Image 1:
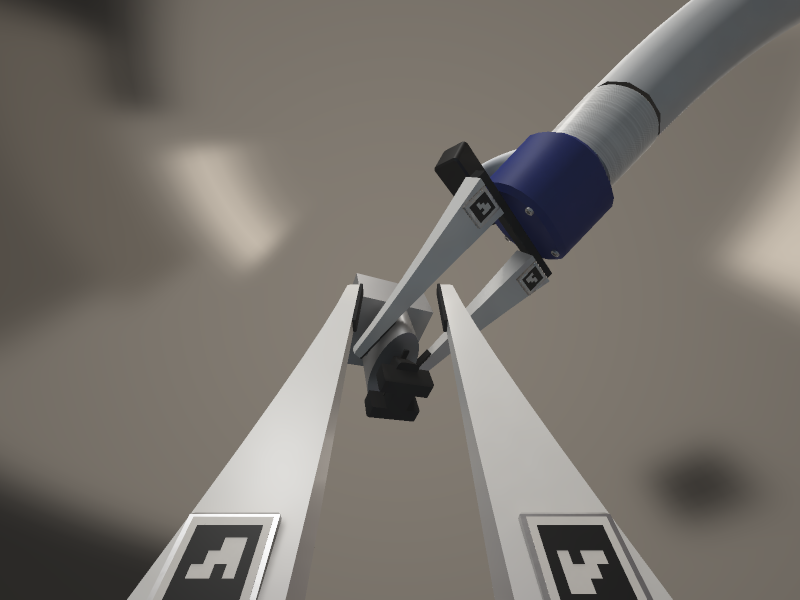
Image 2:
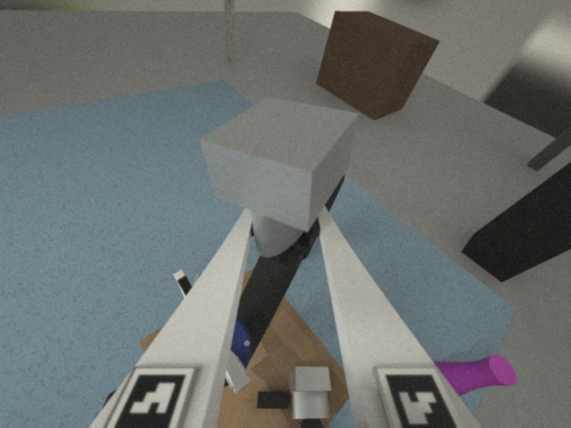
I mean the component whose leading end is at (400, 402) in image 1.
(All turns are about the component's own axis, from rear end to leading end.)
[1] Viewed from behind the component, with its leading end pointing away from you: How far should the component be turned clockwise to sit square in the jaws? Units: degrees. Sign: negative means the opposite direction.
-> -28

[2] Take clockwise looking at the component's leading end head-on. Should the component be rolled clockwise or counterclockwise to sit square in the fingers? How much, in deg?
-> Clockwise, 28°

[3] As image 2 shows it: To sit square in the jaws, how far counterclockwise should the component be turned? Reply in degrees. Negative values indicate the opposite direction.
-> 28
